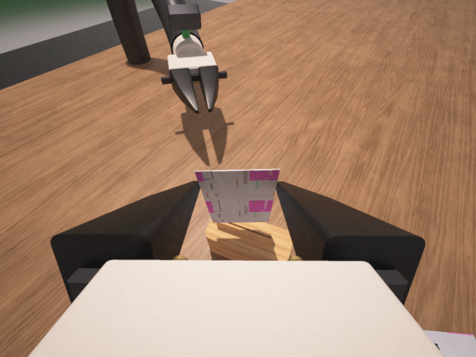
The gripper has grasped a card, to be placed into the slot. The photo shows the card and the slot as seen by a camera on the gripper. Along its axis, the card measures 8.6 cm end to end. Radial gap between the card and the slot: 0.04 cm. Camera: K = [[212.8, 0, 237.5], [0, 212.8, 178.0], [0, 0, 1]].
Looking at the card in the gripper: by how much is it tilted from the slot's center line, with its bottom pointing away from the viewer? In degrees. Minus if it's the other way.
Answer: 5.5

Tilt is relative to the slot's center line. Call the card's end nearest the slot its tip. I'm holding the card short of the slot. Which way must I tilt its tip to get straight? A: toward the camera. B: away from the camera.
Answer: A

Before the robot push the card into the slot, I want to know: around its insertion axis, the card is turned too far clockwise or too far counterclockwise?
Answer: Too far counterclockwise

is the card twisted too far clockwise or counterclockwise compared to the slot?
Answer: counterclockwise

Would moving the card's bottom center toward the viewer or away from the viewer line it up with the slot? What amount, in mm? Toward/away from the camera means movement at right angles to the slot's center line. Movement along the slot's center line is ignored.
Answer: toward, 1.7 mm

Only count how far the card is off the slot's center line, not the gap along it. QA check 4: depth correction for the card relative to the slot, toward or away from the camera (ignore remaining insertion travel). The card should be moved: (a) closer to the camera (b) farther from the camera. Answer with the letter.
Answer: a

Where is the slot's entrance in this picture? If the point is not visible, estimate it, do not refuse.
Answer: [244, 228]

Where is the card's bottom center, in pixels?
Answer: [240, 222]

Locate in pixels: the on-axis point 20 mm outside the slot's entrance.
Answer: [244, 218]

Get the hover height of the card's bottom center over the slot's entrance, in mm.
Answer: 9.7 mm

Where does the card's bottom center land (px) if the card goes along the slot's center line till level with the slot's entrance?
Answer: [240, 226]

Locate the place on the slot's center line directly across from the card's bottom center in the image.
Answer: [244, 223]
